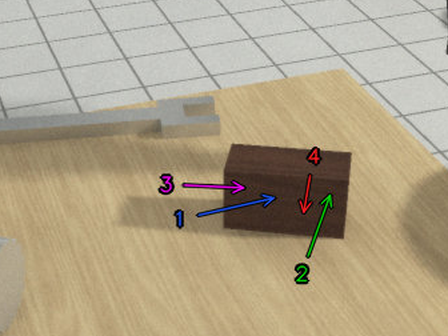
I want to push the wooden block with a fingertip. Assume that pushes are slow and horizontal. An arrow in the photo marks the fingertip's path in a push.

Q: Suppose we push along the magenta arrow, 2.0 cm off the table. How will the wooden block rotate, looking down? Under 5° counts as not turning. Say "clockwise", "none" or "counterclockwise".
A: none

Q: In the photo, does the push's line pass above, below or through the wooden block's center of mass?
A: Through it

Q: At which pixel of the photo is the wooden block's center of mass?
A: (286, 190)

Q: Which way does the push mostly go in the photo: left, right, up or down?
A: right

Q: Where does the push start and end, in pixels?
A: From (184, 185) to (243, 187)
